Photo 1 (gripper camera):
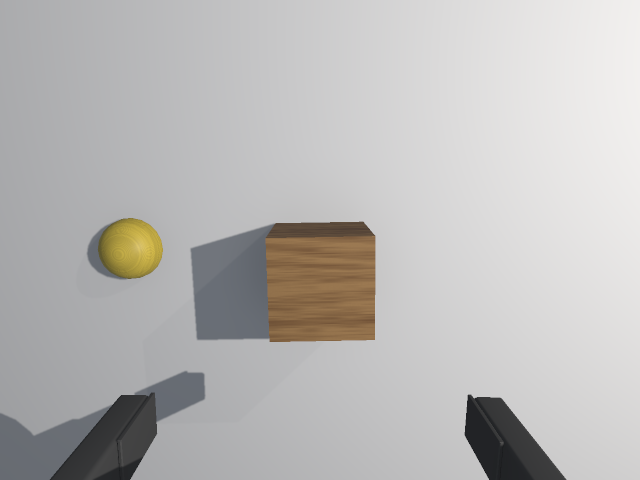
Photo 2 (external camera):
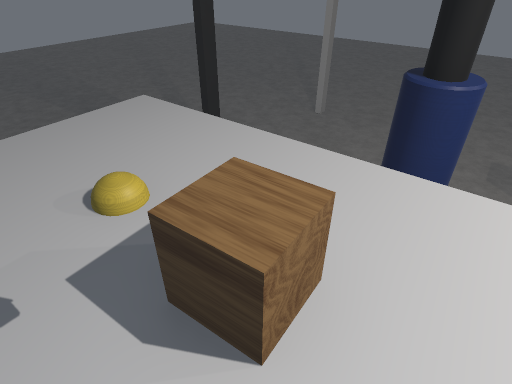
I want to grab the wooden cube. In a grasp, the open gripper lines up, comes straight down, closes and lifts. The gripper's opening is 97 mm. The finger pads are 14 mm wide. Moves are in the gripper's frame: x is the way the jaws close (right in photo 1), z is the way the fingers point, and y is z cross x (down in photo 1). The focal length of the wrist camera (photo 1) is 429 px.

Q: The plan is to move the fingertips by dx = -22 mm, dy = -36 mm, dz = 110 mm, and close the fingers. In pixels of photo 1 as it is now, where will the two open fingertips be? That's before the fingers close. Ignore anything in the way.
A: [185, 238] and [361, 240]

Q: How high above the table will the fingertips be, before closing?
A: 20 mm

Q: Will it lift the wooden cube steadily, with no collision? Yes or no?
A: No
